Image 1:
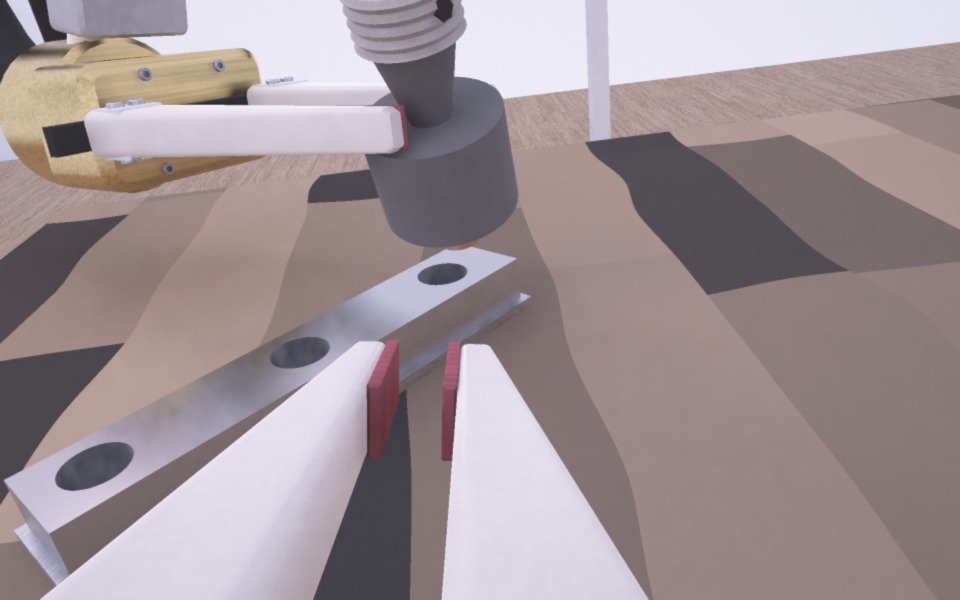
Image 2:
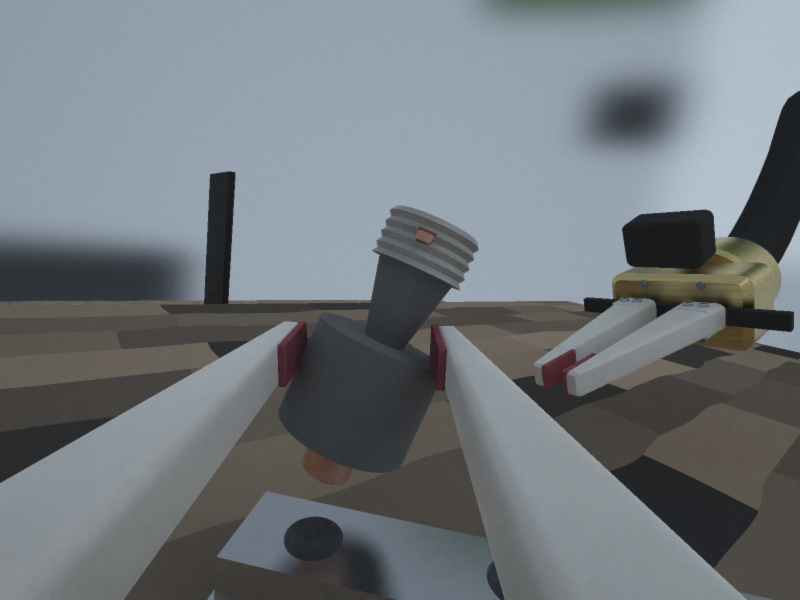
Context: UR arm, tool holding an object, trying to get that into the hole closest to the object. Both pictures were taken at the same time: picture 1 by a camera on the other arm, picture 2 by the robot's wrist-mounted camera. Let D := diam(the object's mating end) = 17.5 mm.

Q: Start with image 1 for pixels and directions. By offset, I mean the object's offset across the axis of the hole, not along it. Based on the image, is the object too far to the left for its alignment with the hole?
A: No
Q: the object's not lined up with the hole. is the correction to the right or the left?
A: to the left
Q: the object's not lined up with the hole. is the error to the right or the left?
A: to the right
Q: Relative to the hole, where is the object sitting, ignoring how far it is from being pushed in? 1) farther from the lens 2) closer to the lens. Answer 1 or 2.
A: 2
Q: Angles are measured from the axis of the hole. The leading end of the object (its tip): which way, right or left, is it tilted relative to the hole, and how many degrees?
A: Right, 5°
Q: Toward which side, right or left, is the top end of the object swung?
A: left
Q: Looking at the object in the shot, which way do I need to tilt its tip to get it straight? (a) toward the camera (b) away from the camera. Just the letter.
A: a
